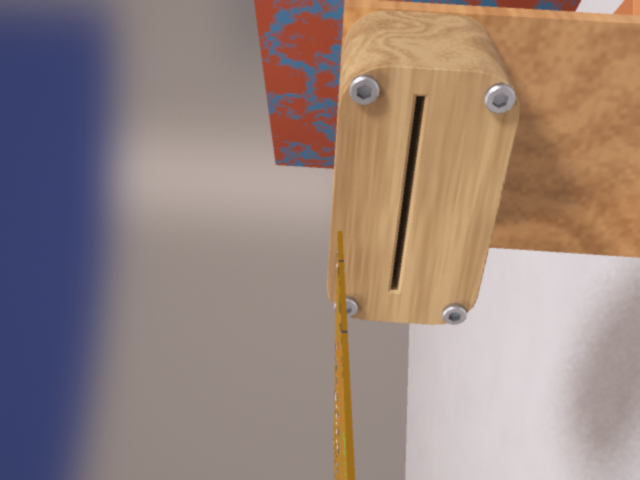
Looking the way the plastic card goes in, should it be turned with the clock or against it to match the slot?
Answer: With it
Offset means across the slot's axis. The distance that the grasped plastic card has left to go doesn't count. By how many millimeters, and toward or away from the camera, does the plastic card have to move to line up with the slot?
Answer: 5.4 mm toward the camera.
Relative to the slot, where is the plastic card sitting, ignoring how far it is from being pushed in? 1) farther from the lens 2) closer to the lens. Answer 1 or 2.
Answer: 1
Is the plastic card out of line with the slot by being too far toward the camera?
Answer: No
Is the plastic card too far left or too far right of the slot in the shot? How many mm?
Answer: Left, 15.5 mm
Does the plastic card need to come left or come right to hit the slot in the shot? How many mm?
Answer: Right, 15.5 mm
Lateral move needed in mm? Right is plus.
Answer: 15.5 mm
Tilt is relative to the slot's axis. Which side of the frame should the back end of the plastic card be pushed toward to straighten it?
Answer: Left
